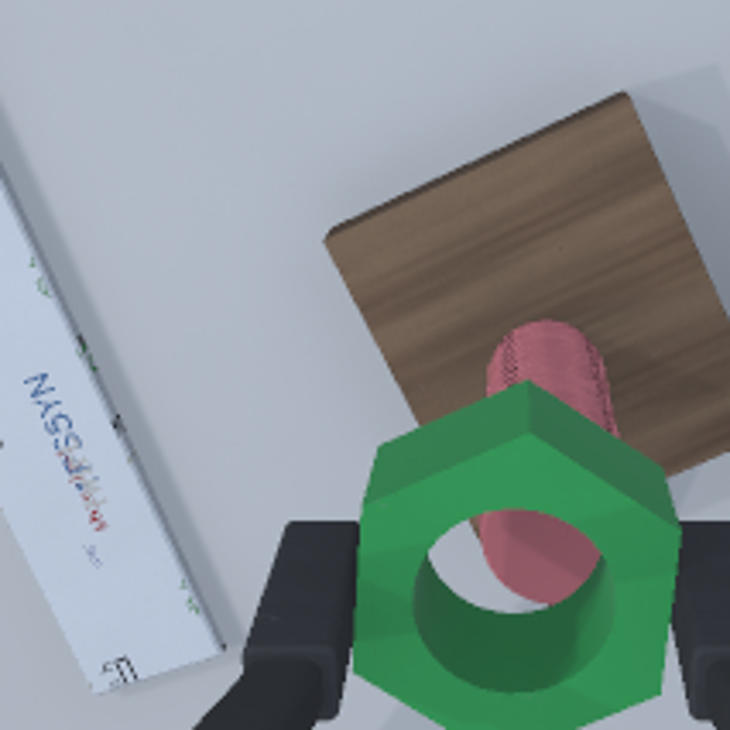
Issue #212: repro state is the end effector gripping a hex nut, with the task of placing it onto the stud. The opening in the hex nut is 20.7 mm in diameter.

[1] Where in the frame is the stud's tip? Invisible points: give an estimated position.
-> [558, 536]
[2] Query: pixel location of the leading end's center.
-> [514, 531]
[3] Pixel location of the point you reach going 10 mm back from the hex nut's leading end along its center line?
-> [514, 571]
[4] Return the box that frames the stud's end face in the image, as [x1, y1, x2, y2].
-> [484, 468, 632, 603]
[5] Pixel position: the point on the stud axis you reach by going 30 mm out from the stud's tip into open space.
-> [568, 665]
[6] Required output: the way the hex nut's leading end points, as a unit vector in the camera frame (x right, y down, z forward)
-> [0.00, -0.27, 0.96]
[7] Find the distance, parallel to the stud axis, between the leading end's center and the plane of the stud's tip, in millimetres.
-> 10.0 mm
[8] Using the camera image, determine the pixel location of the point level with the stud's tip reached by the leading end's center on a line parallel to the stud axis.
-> [514, 495]
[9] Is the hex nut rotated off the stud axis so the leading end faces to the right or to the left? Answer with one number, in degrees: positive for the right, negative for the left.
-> 0
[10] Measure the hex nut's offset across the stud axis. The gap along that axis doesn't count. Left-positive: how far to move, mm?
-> -5.2 mm
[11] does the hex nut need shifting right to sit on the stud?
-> yes
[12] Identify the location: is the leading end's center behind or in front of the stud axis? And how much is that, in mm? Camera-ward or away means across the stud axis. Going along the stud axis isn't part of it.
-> 5.6 mm in front
